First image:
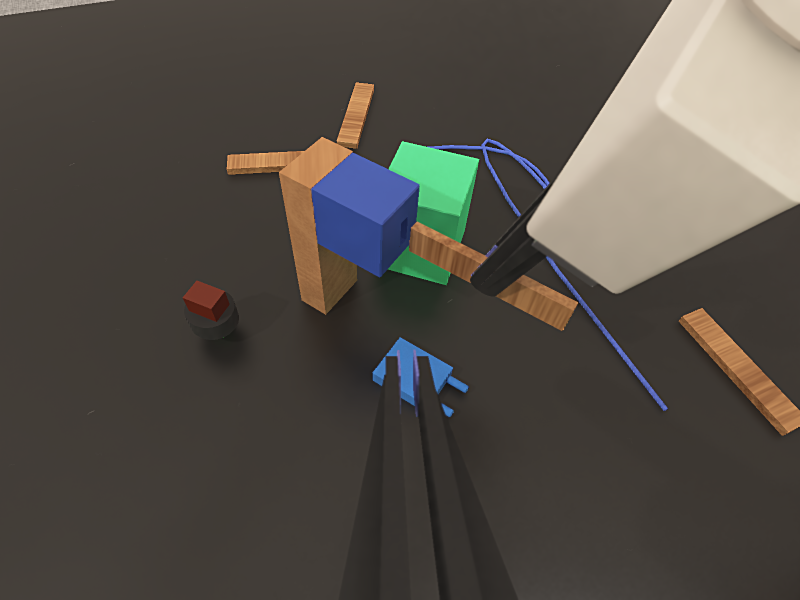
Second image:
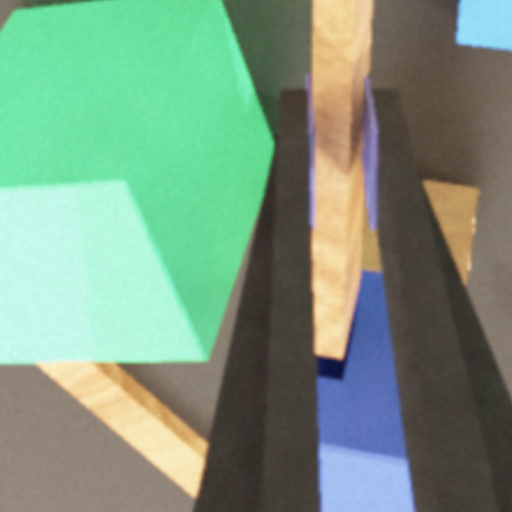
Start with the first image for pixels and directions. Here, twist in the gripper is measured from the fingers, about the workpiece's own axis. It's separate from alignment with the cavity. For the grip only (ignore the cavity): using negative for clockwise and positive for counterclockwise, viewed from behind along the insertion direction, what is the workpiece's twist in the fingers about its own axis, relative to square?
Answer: -13°
